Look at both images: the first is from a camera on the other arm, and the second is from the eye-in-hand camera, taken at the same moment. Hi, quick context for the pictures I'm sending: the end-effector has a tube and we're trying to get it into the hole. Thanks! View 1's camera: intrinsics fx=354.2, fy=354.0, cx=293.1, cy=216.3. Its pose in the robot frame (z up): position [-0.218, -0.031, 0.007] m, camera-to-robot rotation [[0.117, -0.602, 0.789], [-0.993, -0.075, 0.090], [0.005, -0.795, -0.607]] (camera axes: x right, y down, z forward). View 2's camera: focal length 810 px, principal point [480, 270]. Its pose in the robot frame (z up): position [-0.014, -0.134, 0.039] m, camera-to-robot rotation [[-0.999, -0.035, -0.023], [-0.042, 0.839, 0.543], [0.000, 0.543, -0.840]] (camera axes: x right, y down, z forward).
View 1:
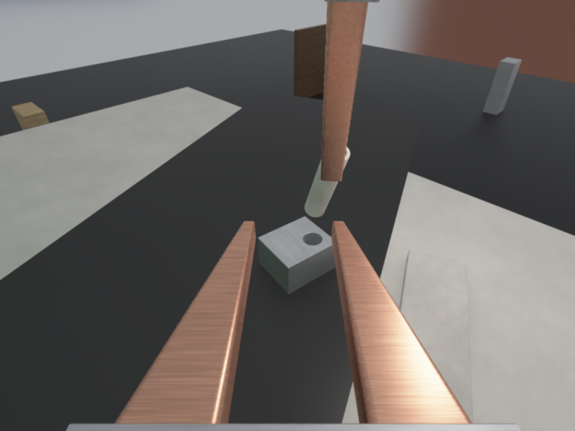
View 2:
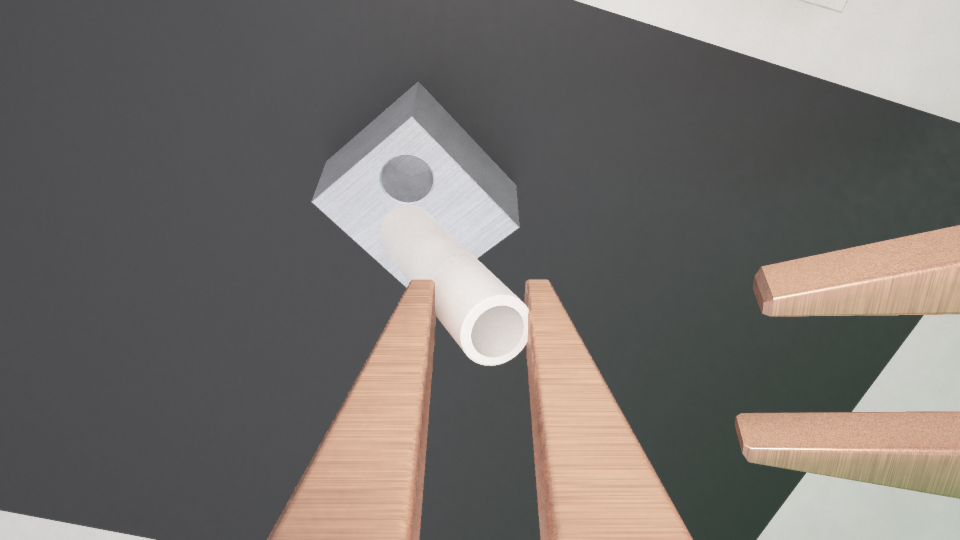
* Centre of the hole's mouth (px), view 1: [312, 238]
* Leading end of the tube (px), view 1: [314, 208]
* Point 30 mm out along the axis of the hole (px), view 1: [313, 209]
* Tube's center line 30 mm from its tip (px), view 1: [323, 185]
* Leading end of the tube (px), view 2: [407, 232]
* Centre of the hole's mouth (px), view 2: [407, 180]
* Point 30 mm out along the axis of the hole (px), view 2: [398, 229]
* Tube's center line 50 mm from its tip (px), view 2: [469, 301]
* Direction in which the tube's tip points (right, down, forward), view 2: [-0.35, -0.34, 0.87]
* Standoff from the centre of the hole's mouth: 3.3 cm
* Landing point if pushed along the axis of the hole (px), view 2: [415, 178]
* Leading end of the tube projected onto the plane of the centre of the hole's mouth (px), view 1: [313, 240]
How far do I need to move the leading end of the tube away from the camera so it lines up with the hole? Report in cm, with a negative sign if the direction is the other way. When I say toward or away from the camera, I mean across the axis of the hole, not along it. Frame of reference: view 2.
0.1
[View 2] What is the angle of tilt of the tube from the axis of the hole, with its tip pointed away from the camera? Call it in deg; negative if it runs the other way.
15.1
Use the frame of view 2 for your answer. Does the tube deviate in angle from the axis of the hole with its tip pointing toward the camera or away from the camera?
Away
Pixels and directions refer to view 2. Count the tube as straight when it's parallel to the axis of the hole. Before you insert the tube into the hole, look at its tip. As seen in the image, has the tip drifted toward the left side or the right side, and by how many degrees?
The left side, 18.3 degrees
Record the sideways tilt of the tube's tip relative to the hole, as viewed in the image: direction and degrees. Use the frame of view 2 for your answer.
Left, 18.3°
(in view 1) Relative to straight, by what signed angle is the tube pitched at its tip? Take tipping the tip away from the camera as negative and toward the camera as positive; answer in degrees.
-21.1°
